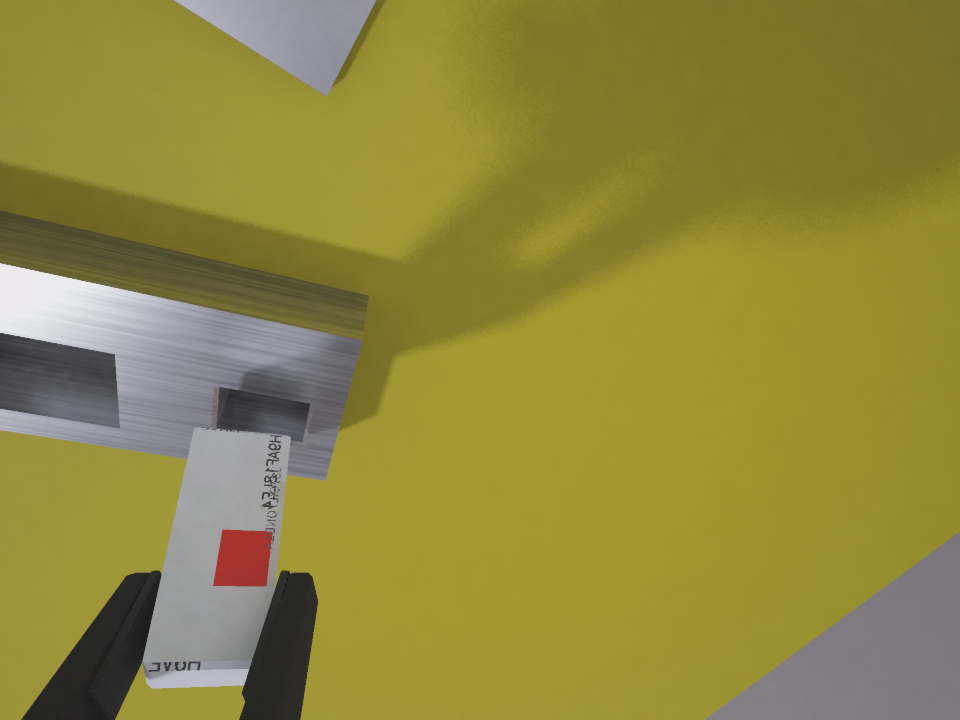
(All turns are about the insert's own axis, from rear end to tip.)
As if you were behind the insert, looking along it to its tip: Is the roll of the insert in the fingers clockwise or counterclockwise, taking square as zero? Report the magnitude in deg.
19° clockwise
